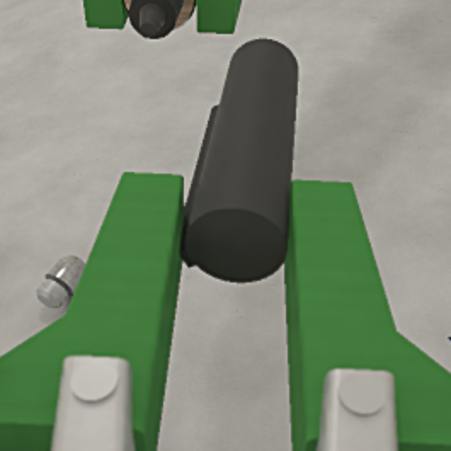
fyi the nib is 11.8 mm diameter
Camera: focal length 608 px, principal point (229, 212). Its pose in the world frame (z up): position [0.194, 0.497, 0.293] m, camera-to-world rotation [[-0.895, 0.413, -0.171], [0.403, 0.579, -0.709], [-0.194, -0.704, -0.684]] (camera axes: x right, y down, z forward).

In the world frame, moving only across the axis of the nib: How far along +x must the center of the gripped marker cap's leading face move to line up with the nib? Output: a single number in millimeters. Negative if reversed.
20.7
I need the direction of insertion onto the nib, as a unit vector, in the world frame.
[-0.43, -0.90, -0.07]
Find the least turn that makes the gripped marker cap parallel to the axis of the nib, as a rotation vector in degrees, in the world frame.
[-1, 0, 4]
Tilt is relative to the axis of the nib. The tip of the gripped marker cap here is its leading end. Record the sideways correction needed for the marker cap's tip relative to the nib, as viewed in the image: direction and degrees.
Left, 5°
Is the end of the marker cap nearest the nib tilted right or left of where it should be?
right
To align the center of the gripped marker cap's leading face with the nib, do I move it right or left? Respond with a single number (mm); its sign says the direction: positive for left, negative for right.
25.2
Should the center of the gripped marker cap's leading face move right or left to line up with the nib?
left
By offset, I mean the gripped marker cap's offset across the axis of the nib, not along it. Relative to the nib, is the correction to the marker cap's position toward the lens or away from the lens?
Toward the lens
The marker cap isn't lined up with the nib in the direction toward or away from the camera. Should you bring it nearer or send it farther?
Nearer
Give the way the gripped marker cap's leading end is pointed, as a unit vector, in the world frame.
[-0.50, -0.86, -0.09]
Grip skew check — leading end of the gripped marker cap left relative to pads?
no
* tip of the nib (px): (147, 30)
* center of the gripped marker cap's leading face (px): (263, 71)
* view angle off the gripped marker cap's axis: 27°
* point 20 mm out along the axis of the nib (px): (132, 76)
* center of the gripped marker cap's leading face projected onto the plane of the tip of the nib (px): (263, 55)
